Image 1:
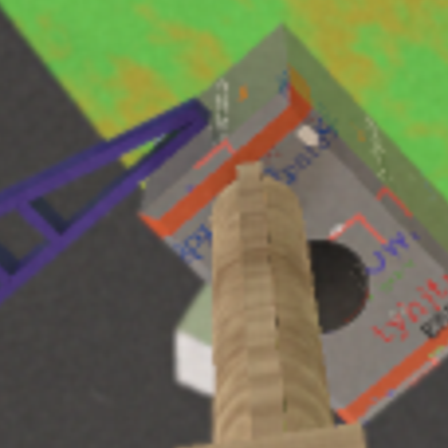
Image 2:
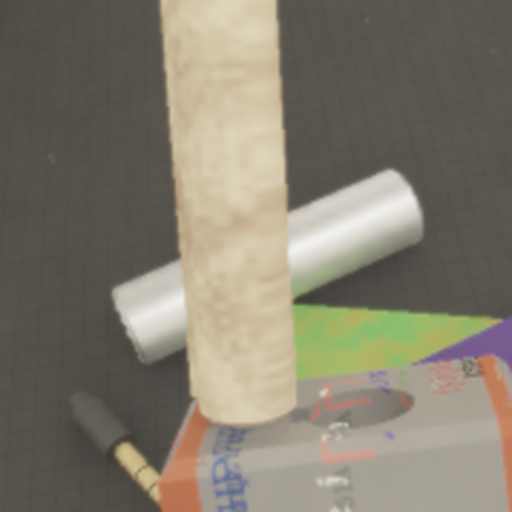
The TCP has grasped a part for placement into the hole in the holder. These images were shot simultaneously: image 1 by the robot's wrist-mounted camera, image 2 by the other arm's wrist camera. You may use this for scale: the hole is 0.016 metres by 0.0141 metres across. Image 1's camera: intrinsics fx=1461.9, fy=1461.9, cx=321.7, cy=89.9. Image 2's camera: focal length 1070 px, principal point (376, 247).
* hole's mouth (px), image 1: (319, 287)
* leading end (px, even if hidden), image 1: (256, 215)
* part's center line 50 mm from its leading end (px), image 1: (273, 426)
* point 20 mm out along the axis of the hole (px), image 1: (327, 349)
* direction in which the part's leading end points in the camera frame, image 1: [-0.08, -0.36, 0.93]
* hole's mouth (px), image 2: (359, 407)
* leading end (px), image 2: (248, 409)
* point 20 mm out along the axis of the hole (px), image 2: (338, 254)
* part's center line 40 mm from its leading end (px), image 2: (228, 94)
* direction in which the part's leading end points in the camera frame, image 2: [0.03, 0.97, 0.25]
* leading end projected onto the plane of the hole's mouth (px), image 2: (250, 418)
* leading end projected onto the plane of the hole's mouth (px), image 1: (256, 211)
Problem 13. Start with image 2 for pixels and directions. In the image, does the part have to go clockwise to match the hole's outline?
No.
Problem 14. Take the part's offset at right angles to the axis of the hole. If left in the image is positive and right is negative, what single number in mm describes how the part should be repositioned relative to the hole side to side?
-13.9 mm
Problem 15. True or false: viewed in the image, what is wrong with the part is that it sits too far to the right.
False
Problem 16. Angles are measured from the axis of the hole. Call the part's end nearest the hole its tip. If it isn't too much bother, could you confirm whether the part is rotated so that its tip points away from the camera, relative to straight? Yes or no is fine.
Yes
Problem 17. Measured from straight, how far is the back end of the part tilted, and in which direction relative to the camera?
3°, toward the camera
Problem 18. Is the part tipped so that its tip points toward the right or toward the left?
Its tip points toward the left.
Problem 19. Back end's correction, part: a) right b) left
b
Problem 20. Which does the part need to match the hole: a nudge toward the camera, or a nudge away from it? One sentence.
It needs a nudge toward the camera.
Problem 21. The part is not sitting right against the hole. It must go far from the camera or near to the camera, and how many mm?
Near to the camera, by 2.3 mm.
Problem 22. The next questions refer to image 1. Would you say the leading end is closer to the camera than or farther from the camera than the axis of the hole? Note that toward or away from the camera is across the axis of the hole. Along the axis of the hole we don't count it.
closer
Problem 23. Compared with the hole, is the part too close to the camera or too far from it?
Too close
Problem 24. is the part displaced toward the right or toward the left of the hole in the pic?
toward the left
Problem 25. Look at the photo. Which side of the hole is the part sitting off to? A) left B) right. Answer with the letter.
A
